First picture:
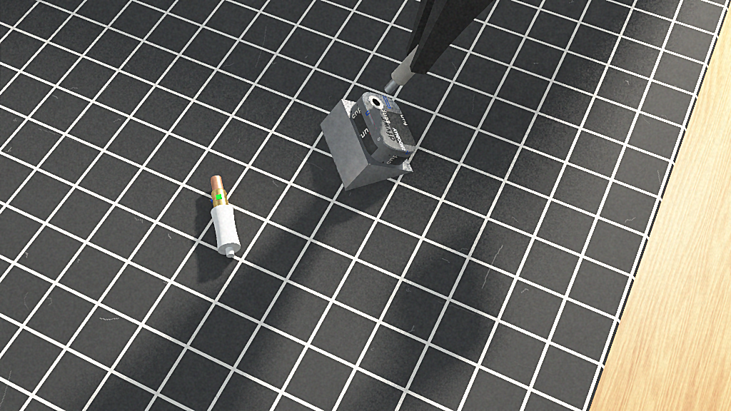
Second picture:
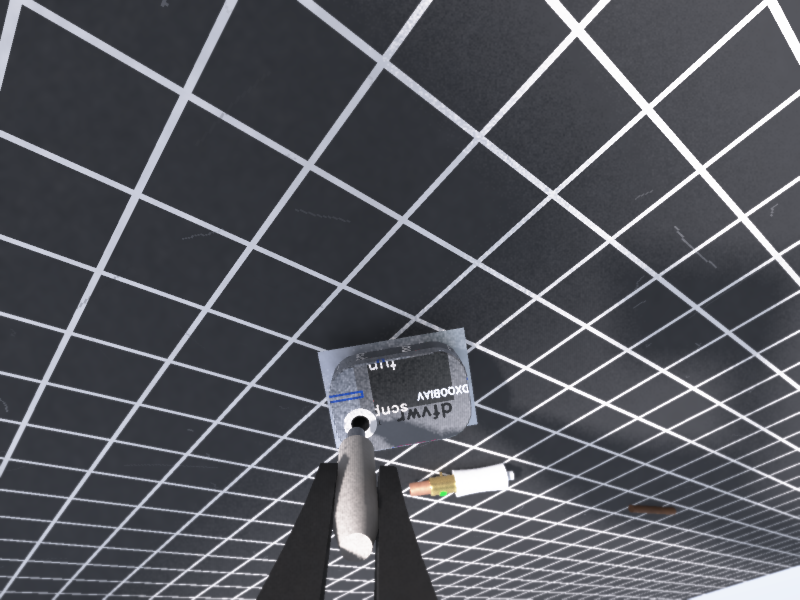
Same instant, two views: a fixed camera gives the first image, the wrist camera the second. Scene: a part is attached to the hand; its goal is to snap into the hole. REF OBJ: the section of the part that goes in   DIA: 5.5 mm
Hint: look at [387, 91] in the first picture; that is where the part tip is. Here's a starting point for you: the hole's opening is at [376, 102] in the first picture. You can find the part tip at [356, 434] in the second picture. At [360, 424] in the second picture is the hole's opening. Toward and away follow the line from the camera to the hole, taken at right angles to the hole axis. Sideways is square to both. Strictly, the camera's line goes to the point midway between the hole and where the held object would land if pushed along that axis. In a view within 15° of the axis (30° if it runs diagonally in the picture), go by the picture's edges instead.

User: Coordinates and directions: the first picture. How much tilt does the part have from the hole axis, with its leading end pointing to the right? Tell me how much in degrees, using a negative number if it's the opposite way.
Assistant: -1
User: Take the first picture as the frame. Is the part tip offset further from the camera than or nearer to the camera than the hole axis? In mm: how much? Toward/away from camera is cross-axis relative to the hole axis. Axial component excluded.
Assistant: further, 1 mm
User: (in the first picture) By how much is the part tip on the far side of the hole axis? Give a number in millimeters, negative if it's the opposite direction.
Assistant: 1
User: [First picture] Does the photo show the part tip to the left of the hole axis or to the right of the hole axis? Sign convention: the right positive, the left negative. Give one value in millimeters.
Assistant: 0
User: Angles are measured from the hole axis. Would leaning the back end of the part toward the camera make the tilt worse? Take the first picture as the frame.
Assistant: Yes
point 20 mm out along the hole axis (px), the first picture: [395, 80]
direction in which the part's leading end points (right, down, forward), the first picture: [-0.57, 0.55, 0.61]
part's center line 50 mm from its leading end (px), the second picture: [356, 545]
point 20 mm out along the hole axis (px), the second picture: [358, 453]
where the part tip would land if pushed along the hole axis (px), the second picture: [357, 420]
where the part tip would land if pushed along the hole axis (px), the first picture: [377, 101]
